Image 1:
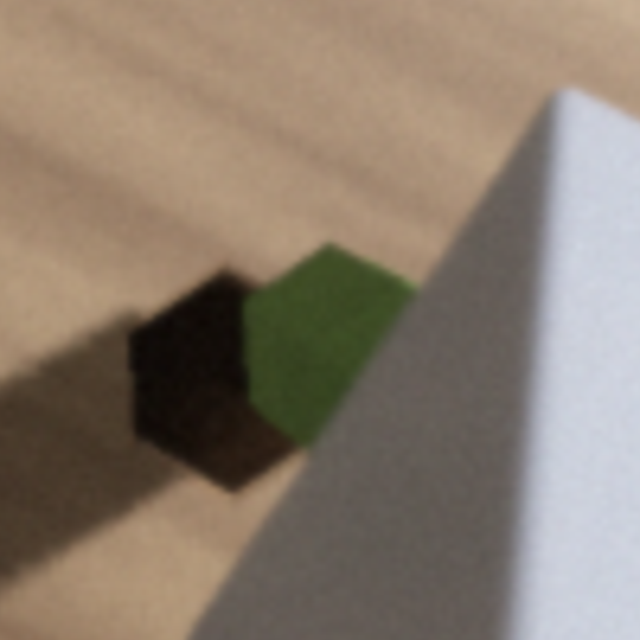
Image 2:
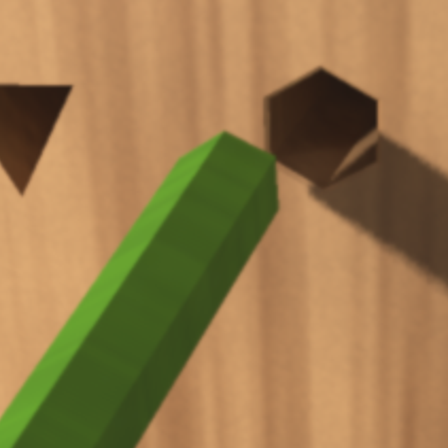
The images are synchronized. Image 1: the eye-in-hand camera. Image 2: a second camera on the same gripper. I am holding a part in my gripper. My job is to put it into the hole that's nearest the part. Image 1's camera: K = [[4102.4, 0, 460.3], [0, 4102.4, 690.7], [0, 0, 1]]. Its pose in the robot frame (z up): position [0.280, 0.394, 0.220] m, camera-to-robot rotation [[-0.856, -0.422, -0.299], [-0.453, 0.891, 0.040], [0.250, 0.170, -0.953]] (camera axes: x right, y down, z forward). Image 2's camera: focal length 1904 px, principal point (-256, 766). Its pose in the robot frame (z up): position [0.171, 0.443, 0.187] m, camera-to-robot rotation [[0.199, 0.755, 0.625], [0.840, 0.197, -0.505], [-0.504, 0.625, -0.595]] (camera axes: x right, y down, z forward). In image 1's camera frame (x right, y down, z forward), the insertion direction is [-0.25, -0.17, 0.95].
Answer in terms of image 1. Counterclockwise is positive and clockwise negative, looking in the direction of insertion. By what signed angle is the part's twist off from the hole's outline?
+2°
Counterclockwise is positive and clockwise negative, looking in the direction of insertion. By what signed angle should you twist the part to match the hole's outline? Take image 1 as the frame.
-2°
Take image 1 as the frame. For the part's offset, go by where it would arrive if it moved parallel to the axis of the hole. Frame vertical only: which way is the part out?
Toward the top
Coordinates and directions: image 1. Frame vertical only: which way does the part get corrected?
Toward the bottom
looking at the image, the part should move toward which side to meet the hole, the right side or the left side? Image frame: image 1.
the left side
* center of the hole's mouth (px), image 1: (229, 384)
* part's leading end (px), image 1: (335, 344)
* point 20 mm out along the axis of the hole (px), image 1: (325, 432)
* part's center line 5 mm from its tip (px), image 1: (356, 358)
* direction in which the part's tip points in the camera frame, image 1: [-0.20, -0.20, 0.96]
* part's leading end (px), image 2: (229, 183)
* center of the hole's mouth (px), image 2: (321, 131)
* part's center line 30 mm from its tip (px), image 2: (97, 388)
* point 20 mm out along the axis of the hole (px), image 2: (235, 244)
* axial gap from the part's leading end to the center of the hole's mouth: 11.6 mm
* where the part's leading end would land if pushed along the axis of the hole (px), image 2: (278, 121)
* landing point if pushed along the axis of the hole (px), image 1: (279, 321)
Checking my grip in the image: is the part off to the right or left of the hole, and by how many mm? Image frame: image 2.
Left, 3.6 mm
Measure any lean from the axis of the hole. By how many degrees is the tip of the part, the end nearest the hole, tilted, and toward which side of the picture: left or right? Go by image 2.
3° to the left
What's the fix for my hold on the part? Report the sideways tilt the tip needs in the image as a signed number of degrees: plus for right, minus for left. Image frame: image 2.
3°
